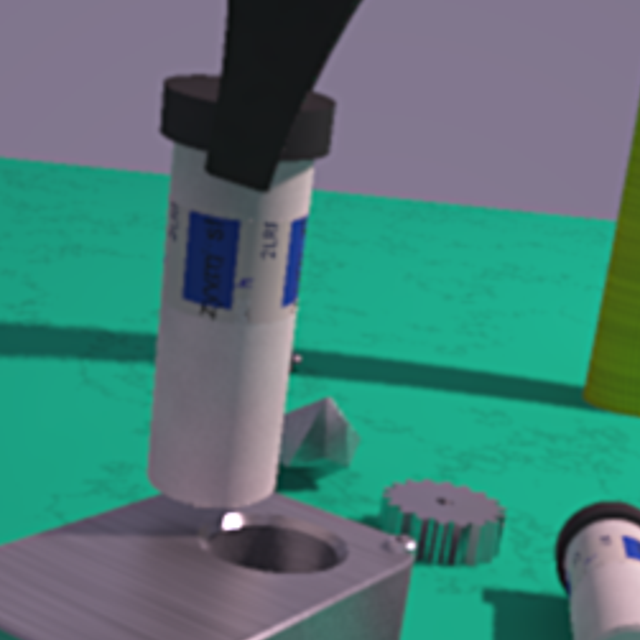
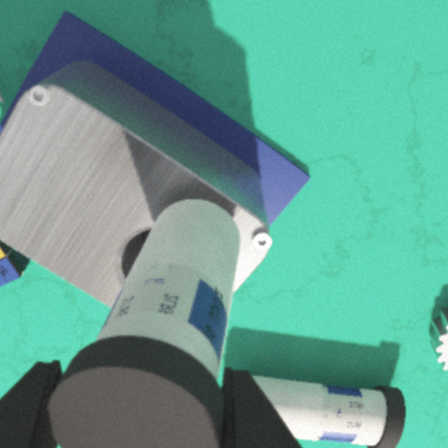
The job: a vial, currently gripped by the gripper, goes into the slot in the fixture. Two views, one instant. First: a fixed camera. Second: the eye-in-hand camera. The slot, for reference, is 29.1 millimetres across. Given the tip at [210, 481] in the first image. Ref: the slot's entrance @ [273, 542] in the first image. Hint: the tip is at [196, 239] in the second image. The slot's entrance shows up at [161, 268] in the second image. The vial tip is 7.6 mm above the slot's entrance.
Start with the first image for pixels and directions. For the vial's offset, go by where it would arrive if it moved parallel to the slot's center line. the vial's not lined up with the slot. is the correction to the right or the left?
to the right

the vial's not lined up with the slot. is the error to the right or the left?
to the left
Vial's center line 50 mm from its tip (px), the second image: [167, 329]
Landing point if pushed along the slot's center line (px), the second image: [197, 229]
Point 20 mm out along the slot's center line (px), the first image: [285, 455]

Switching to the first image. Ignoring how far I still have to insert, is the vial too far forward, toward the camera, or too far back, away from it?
It's too far back.

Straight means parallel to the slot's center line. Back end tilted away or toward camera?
toward
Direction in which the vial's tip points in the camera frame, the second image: [0.20, -0.49, 0.85]

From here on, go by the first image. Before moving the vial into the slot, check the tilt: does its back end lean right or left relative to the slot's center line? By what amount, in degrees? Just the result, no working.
Left, 1 degree
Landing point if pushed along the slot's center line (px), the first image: [207, 513]
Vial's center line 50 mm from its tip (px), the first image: [232, 266]
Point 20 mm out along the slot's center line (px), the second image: [155, 299]

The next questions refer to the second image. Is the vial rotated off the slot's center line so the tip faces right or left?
Right

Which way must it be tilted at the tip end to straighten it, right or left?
left
